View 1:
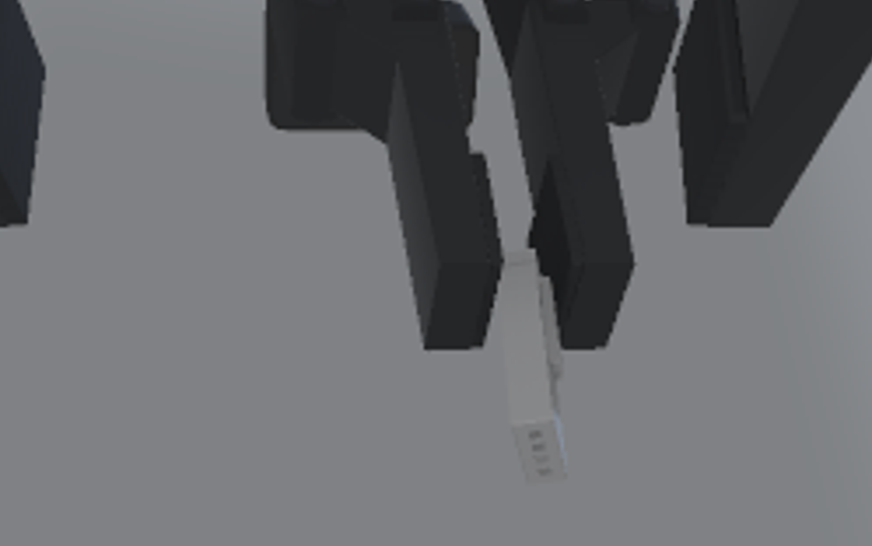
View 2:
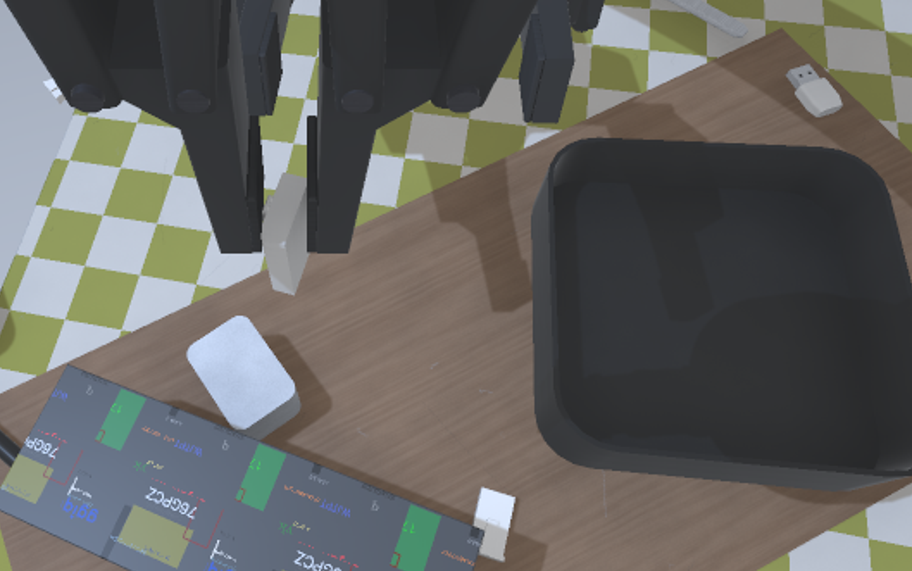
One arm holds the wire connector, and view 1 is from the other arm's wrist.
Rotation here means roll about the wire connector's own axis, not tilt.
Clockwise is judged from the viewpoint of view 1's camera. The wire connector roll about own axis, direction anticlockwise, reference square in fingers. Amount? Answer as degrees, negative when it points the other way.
18

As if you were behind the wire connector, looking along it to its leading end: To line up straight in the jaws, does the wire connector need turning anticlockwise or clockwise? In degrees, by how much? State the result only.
18 degrees anticlockwise

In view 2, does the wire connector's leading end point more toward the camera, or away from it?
away

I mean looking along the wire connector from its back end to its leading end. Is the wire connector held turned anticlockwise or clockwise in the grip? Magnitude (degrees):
18 degrees clockwise

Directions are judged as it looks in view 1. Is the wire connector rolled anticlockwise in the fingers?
yes
